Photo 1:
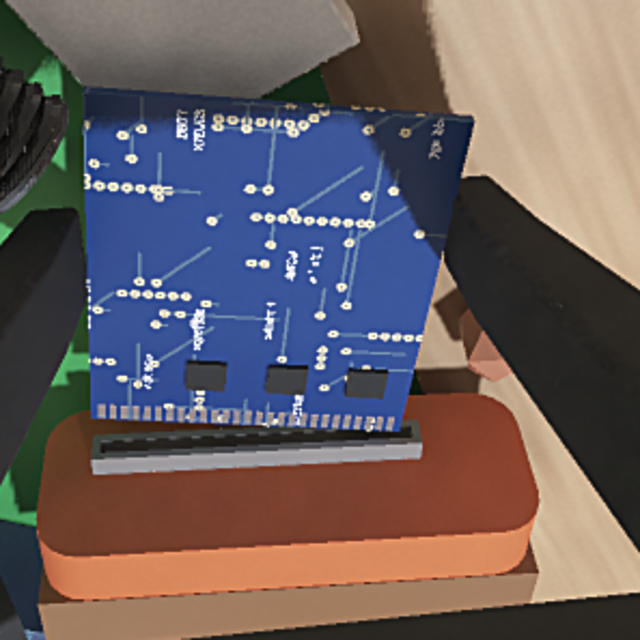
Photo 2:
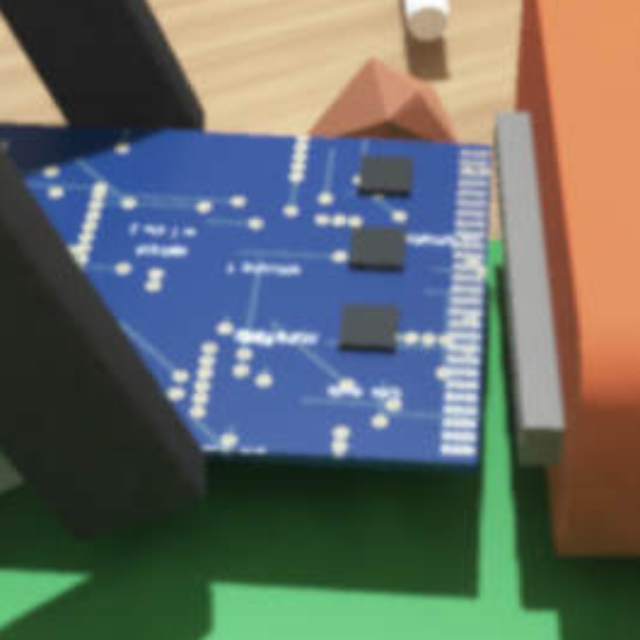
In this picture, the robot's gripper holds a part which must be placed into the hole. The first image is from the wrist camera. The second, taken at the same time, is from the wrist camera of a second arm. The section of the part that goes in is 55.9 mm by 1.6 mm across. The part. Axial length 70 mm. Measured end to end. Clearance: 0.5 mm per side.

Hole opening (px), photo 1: (258, 439)
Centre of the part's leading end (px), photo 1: (247, 422)
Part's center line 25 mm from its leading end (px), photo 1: (258, 325)
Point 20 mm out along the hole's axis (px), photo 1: (259, 364)
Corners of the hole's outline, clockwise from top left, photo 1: (100, 440), (411, 425), (413, 437), (99, 452)
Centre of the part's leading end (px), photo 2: (485, 295)
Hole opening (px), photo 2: (506, 271)
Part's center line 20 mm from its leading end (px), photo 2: (318, 286)
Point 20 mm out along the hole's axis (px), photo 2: (339, 270)
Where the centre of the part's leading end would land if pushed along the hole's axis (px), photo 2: (506, 295)
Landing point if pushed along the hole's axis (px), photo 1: (247, 431)
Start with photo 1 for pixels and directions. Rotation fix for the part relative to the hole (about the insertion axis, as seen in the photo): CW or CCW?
CCW
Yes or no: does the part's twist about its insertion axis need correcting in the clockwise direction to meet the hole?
No
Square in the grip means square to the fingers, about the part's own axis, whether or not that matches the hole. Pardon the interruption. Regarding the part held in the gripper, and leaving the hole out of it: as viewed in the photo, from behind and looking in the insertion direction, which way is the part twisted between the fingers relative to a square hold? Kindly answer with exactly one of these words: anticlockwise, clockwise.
clockwise
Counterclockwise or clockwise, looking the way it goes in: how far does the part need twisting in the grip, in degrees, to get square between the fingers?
counterclockwise, 3.1 degrees
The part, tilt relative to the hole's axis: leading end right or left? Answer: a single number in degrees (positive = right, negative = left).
-4.1
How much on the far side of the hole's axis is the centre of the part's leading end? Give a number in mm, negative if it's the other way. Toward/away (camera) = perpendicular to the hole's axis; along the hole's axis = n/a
2
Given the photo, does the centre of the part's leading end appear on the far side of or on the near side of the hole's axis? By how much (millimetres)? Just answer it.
2 mm to the far side
